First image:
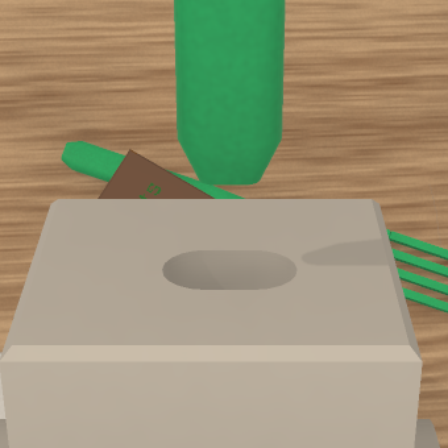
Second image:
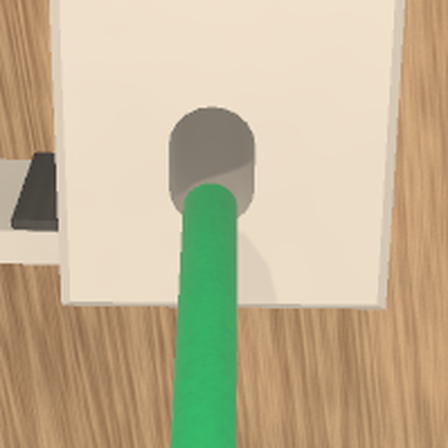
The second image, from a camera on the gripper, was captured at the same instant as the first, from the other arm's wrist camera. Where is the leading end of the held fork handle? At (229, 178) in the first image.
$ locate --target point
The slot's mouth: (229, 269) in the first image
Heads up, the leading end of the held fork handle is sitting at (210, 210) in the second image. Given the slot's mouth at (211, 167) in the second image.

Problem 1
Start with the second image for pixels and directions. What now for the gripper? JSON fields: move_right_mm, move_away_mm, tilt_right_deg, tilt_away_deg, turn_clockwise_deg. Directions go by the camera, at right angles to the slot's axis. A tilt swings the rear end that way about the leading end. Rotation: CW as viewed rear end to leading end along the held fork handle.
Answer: {"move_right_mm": 0.0, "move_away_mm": 0.0, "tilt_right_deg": 0, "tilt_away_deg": 0, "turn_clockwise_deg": 0}
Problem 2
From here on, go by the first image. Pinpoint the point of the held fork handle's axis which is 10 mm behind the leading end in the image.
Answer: (229, 71)
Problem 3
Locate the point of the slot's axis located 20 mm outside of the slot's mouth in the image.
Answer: (229, 63)
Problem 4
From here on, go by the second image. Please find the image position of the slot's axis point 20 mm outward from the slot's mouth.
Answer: (209, 263)
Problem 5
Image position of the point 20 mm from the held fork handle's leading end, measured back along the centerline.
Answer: (207, 314)
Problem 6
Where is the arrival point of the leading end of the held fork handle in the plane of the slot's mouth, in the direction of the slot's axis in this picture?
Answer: (211, 167)
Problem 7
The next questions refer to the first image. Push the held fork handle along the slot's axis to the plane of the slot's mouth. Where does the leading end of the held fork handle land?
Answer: (229, 269)
